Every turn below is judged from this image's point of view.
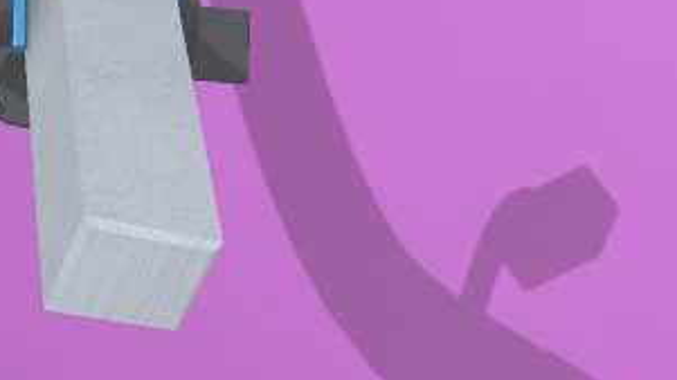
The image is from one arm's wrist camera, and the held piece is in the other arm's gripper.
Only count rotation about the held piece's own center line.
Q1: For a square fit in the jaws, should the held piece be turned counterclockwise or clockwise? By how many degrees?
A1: Counterclockwise, 13°

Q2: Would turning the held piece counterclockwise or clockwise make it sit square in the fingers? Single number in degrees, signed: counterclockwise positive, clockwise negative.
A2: 13

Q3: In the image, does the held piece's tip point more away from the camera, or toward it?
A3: Toward
